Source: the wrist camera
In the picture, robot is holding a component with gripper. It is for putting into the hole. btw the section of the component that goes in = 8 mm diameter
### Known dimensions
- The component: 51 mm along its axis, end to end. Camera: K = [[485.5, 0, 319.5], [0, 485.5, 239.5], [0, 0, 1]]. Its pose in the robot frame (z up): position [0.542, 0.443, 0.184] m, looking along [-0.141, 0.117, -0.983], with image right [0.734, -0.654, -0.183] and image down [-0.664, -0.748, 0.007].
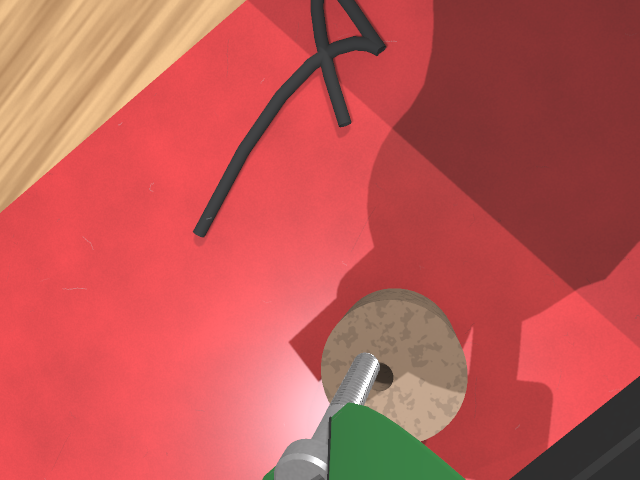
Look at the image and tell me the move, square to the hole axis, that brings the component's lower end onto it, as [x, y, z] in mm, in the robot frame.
[-1.2, -6.0, 0.0]
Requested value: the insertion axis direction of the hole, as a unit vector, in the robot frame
[0.00, 0.00, -1.00]
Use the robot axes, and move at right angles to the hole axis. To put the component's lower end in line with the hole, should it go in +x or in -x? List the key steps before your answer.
Move right ≈ 4.4 mm, along [0.55, -0.84, 0.00]
Move away from the camera ≈ 4.3 mm, along [-0.84, -0.55, 0.00]
x: 4.4 × 0.55 + 4.3 × -0.84 = -1.2 mm
So: -x
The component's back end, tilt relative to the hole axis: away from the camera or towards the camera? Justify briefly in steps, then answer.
Leading end at (367, 363)
30 mm back along its center line: (336, 426)
If it were straight, that would be at (356, 396)
The difference has a component of 36.4 px away from the camera
At about 4.11 px/mm, that's 36.4 / 4.11 = 8.9 mm
Its back end leans asin(8.9 / 30) = 17° that way, so its leading end points towards the camera
So: Away
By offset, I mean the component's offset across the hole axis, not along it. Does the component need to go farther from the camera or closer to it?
Farther from the camera, by 4.3 mm.
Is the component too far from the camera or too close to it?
Too close to the camera, by 4.3 mm.
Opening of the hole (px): (378, 376)
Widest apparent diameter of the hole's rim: 30 px
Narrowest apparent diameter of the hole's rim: 28 px
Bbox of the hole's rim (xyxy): [364, 362, 393, 391]
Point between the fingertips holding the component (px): (318, 449)
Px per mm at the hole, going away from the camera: 3.2
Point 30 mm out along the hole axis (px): (371, 411)
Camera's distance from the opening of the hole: 15.6 cm
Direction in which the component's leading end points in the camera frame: [0.33, -0.27, 0.90]
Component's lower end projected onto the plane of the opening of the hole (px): (368, 359)
